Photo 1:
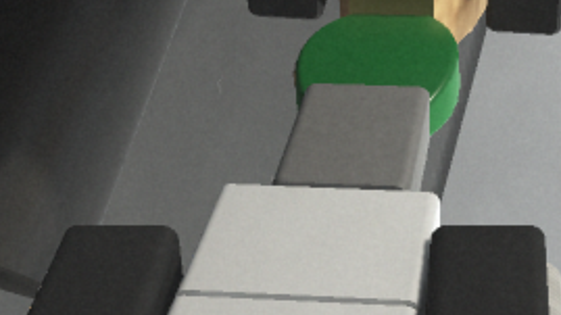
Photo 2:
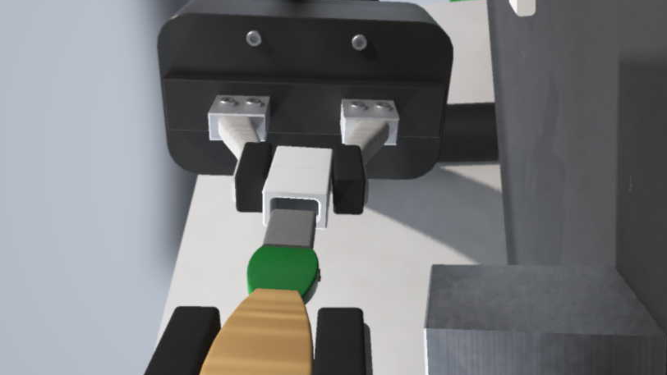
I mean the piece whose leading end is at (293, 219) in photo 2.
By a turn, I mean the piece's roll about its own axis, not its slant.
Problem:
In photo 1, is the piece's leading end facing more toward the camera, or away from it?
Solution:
Toward
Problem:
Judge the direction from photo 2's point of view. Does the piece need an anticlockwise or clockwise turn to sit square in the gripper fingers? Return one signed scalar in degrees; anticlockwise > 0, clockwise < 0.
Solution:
2.7
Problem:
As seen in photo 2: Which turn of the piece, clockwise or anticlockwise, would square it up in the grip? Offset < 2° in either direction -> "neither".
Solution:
Anticlockwise
